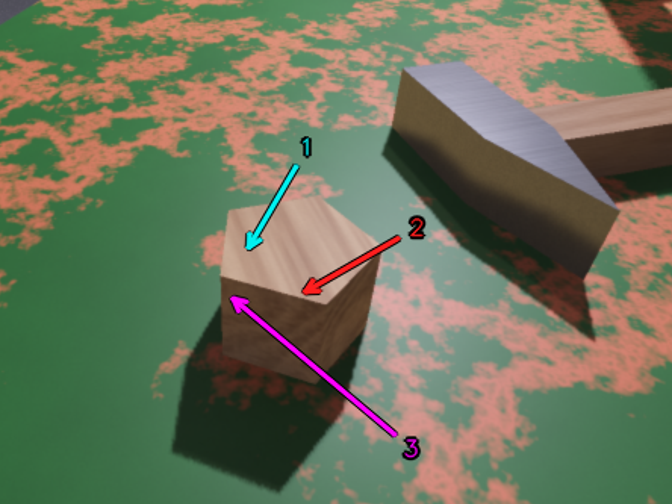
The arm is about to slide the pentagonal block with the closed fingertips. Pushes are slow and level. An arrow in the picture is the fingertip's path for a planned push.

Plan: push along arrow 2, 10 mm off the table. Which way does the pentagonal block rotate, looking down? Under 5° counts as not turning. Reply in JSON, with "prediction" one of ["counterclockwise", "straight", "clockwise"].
{"prediction": "straight"}

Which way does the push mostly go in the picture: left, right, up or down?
left

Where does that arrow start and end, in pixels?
From (398, 238) to (305, 291)
